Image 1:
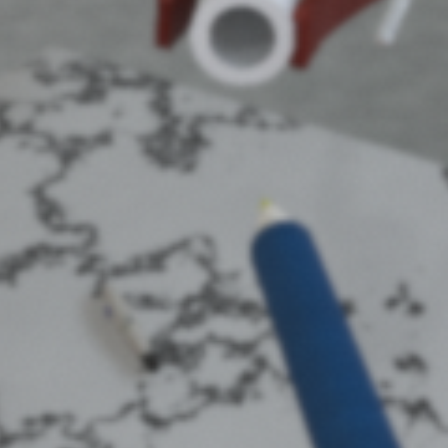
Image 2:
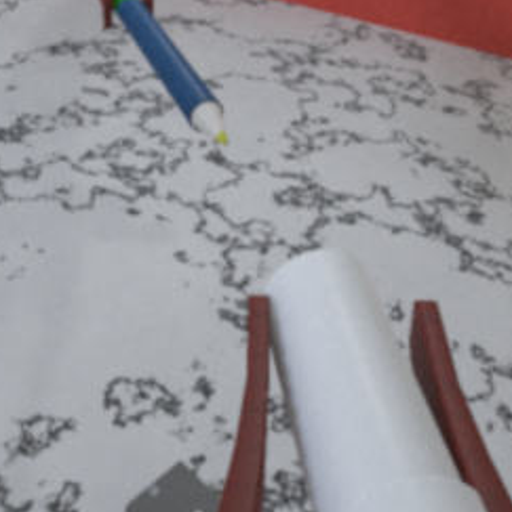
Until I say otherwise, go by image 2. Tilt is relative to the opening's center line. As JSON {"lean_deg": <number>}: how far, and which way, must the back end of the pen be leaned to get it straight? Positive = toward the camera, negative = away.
{"lean_deg": -3}
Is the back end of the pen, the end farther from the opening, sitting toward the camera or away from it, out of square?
Toward the camera
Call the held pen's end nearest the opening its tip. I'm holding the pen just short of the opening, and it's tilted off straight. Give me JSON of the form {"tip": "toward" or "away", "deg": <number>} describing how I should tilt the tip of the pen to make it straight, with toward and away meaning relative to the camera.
{"tip": "toward", "deg": 3}
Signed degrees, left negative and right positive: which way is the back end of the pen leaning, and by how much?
-13°
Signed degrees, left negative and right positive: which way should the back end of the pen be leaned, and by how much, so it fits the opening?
+13°
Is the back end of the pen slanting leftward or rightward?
It slants leftward.
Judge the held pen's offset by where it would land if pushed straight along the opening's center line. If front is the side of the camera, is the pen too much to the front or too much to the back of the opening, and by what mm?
Too much to the back, 3 mm.
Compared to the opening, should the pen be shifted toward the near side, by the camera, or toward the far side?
Toward the near side, 3 mm.
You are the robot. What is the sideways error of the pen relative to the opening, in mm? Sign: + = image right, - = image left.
-9 mm
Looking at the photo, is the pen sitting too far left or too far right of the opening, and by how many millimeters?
Too far left, 9 mm
